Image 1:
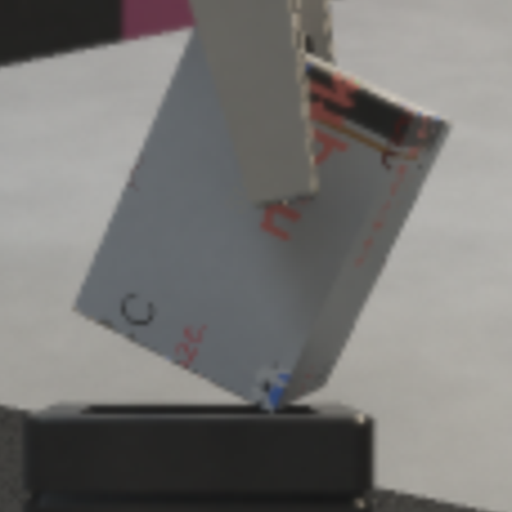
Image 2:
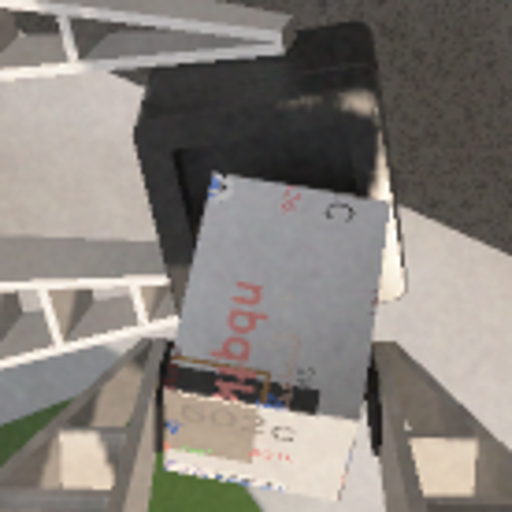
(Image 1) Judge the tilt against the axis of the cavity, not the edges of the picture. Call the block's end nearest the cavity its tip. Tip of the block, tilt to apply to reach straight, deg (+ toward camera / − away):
13°
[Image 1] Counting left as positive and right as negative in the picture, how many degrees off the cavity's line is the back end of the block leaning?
-24°
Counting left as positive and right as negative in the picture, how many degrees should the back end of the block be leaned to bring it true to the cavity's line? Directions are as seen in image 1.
24°
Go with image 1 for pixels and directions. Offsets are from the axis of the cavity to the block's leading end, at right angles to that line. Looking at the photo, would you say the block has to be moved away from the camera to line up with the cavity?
No
